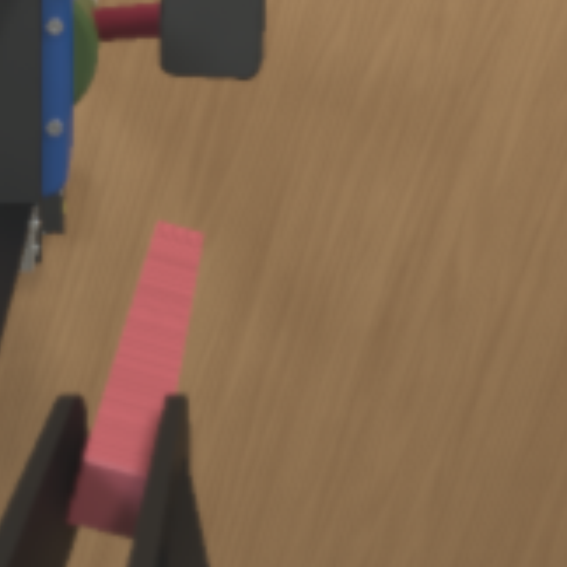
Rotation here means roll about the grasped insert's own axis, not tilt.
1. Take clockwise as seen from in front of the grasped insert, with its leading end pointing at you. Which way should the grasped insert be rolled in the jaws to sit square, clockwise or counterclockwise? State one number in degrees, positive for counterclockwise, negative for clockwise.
-18
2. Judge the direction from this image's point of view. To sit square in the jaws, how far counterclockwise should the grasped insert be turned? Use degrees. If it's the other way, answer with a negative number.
18
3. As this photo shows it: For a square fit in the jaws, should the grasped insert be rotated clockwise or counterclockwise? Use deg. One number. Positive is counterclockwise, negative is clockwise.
18
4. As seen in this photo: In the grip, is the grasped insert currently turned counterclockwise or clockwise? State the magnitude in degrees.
Clockwise, 18°
